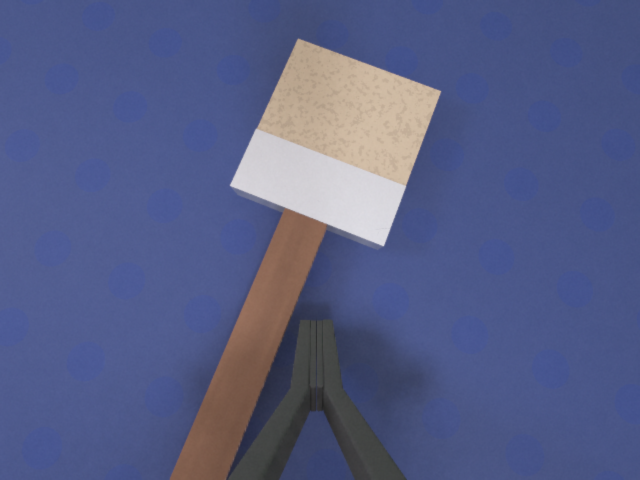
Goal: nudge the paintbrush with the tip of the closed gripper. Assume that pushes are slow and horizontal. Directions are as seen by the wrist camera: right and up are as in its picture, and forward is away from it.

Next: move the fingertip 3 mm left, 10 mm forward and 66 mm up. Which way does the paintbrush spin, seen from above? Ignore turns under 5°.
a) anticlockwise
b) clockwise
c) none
c
